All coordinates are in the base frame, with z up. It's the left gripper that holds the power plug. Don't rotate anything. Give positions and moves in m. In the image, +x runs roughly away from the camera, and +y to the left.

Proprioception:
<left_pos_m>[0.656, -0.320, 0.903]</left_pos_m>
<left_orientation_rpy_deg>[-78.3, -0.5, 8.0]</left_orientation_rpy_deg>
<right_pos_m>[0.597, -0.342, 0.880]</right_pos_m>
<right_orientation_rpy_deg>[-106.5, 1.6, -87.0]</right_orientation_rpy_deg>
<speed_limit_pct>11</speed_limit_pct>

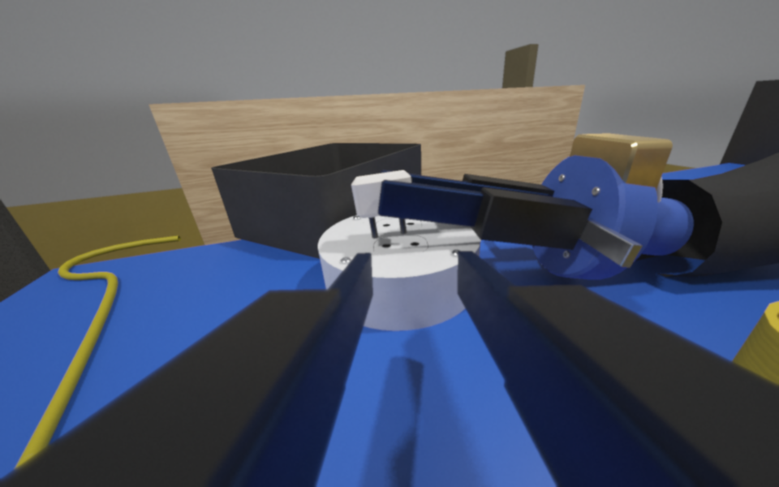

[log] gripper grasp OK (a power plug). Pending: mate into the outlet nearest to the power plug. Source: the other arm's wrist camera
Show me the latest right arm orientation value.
[-106.5, 1.6, -87.0]
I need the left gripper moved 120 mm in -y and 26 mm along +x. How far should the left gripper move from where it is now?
[0.026, -0.120, 0.000]
